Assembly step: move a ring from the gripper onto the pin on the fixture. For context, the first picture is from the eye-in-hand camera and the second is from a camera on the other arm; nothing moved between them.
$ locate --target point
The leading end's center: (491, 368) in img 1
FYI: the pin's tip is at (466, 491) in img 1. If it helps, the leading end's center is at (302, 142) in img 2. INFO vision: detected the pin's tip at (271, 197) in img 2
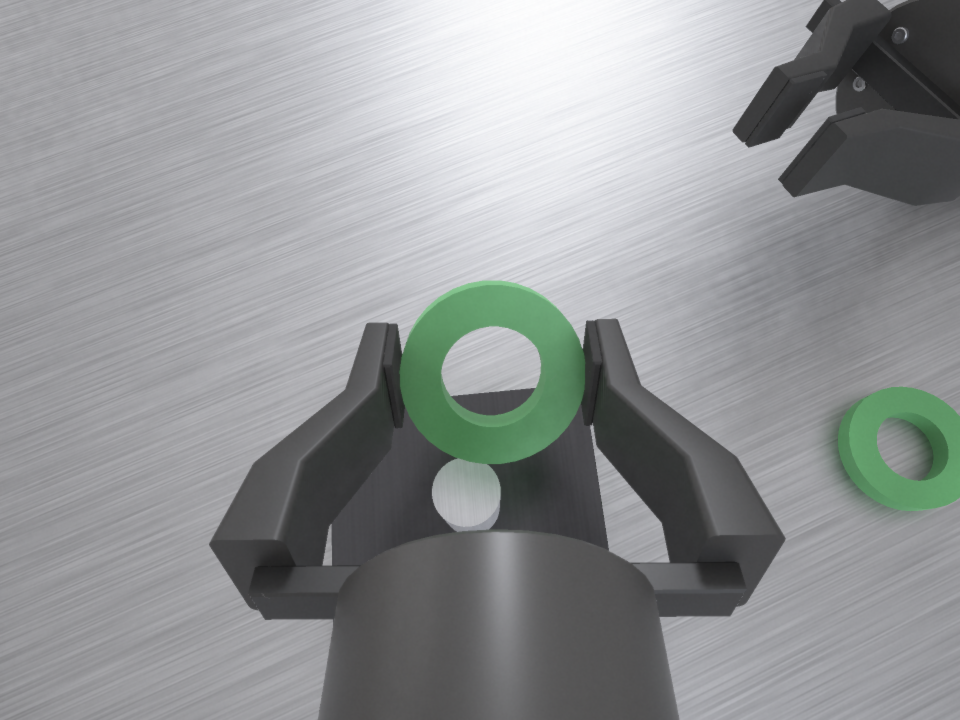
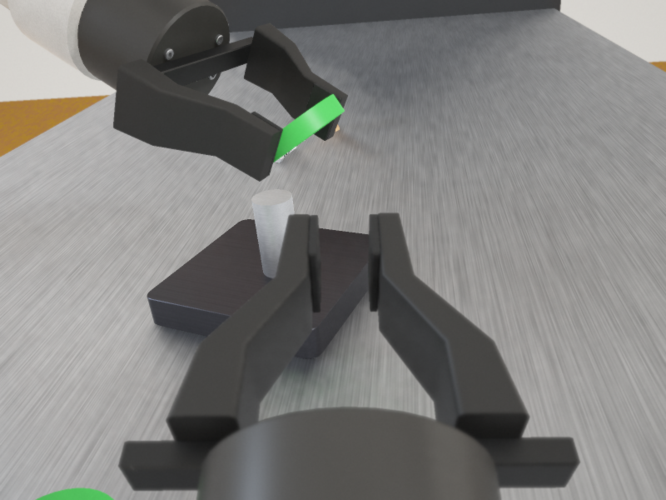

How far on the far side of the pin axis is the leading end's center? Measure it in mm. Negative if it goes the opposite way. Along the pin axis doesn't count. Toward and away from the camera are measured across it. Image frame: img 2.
-23
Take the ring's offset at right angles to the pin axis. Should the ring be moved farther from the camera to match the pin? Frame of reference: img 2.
Yes
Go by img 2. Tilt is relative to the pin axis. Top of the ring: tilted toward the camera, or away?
Away
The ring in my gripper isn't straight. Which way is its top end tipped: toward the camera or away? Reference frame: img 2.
Away from the camera.
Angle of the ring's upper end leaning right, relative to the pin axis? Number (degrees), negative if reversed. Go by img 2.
-28.7
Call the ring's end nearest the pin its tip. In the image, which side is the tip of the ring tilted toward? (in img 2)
Right
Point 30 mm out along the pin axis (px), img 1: (461, 476)
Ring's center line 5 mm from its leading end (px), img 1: (492, 373)
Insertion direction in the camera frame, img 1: [0.02, 0.32, 0.95]
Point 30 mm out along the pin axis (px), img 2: (263, 139)
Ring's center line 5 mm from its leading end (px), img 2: (295, 132)
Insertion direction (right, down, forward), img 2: [0.08, 0.88, 0.47]
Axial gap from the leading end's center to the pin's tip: 33 mm
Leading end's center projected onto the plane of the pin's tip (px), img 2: (309, 211)
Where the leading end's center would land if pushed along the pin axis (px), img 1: (491, 401)
